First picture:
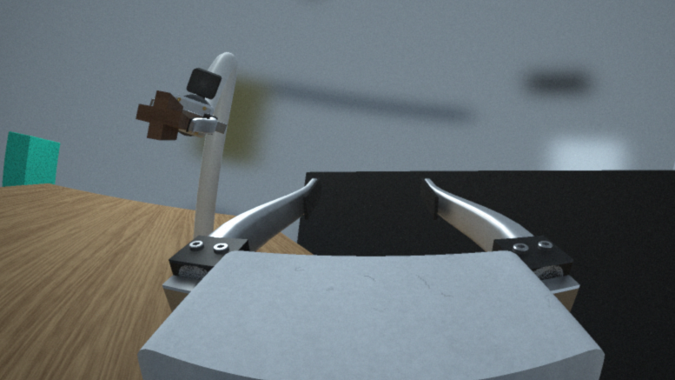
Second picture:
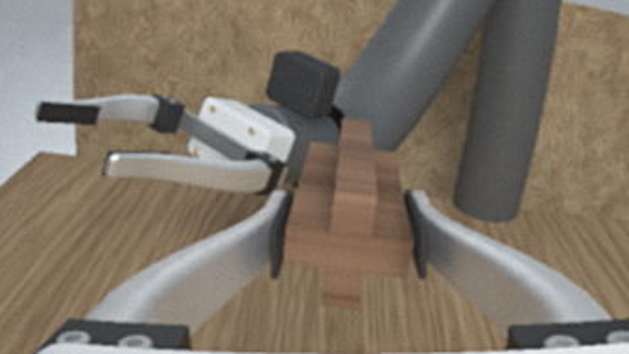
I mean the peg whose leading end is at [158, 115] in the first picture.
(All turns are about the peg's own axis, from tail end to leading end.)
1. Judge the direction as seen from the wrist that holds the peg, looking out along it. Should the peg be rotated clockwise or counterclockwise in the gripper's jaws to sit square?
Counterclockwise
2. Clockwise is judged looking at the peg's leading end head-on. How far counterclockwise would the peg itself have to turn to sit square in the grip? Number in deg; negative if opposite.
-7
